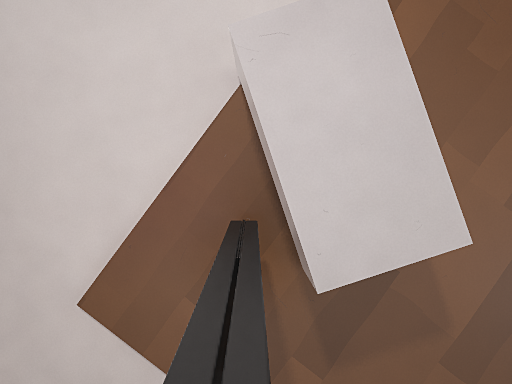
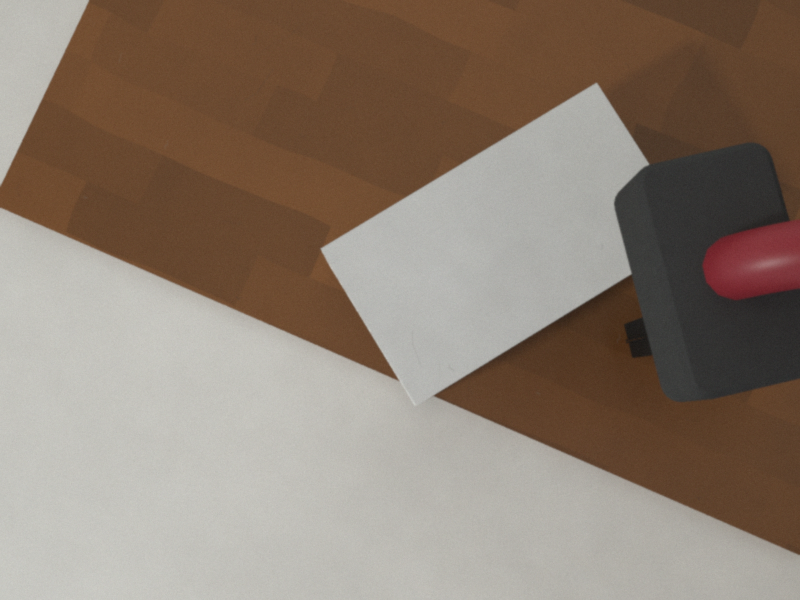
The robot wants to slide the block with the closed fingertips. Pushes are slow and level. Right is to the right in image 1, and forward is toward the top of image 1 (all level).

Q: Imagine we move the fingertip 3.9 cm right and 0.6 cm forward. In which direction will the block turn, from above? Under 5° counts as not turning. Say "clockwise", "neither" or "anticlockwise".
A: anticlockwise

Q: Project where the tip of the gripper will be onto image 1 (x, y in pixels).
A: (327, 222)

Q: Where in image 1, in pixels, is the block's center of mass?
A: (335, 142)

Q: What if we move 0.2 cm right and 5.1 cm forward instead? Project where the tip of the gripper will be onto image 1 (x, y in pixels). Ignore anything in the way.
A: (249, 127)

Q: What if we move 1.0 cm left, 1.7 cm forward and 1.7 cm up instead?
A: (218, 199)

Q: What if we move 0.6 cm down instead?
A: (245, 233)

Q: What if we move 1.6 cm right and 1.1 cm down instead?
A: (277, 232)

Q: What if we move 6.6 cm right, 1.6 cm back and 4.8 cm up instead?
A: (454, 311)
